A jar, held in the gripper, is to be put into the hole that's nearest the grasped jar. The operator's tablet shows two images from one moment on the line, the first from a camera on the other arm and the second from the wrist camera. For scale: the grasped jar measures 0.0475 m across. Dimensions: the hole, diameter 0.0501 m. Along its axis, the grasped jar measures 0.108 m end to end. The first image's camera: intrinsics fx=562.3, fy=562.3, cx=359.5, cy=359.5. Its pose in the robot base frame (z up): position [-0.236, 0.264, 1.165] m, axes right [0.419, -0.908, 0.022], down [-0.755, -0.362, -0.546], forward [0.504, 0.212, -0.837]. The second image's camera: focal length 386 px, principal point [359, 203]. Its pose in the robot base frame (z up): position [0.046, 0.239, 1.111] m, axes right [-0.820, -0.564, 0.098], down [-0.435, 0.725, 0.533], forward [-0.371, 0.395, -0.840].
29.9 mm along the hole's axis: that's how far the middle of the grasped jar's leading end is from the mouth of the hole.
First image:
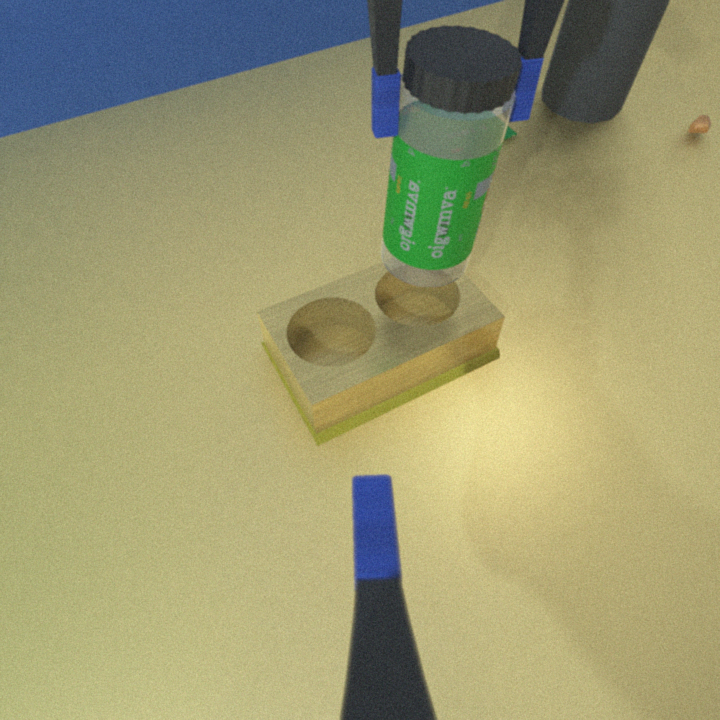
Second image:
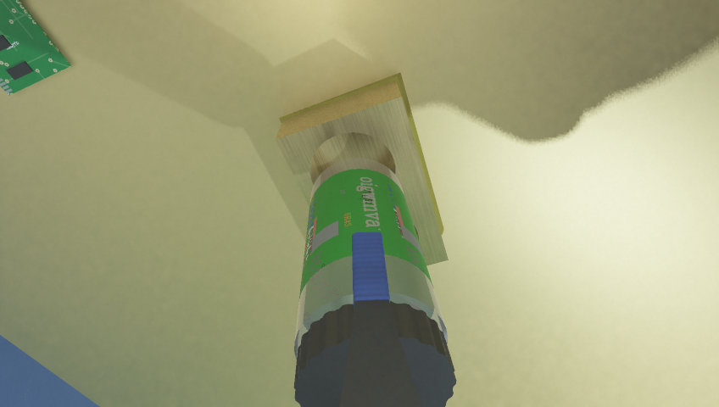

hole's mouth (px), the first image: [417, 293]
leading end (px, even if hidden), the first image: [424, 257]
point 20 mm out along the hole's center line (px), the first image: [419, 269]
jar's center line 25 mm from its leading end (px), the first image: [431, 221]
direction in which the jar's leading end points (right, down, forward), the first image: [-0.05, 0.59, 0.81]
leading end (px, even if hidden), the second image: [356, 198]
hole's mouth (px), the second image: [352, 172]
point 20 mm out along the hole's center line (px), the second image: [353, 190]
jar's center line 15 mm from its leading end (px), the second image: [358, 213]
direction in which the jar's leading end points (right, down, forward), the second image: [-0.05, -0.50, 0.86]
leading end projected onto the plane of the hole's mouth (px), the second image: [355, 170]
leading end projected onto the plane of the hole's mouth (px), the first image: [419, 295]
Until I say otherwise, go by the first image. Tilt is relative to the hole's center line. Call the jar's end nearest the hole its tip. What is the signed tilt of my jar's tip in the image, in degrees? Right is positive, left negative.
-4°
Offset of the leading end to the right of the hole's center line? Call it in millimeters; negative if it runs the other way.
1.6
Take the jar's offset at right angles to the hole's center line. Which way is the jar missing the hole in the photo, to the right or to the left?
It's missing it to the right.
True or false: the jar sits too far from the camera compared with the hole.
False
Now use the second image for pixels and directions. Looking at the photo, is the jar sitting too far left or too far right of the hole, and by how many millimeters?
Too far right, 1.6 mm
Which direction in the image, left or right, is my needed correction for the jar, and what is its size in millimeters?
Left, 1.6 mm
